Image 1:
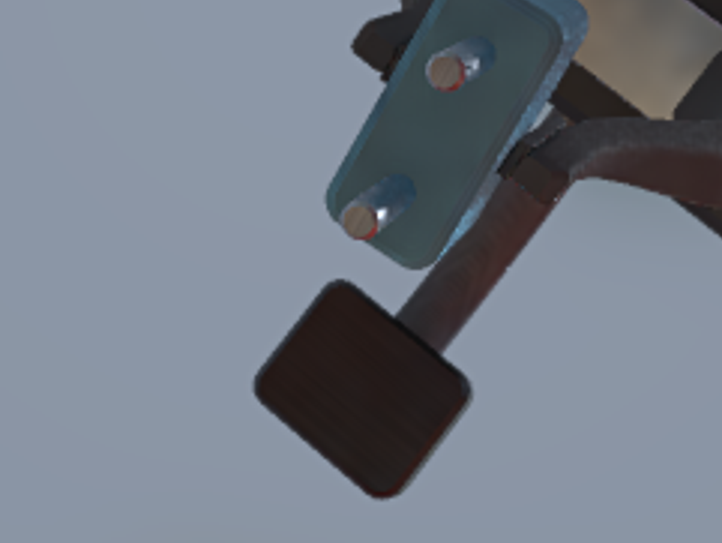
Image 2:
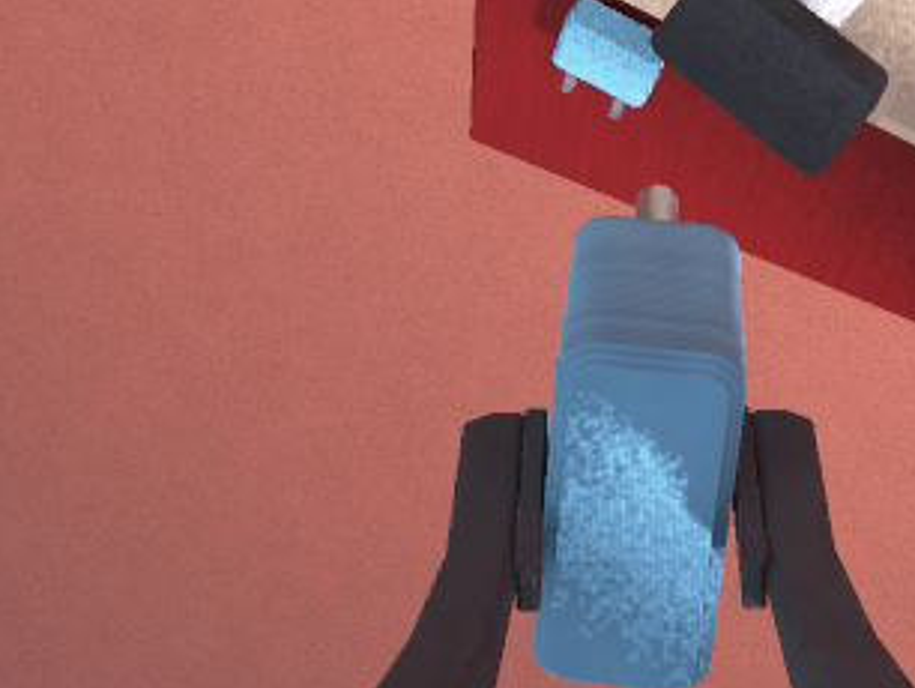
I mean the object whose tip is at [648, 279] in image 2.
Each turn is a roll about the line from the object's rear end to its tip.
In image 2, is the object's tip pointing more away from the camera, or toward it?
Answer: Away
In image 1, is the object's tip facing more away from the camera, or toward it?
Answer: Toward
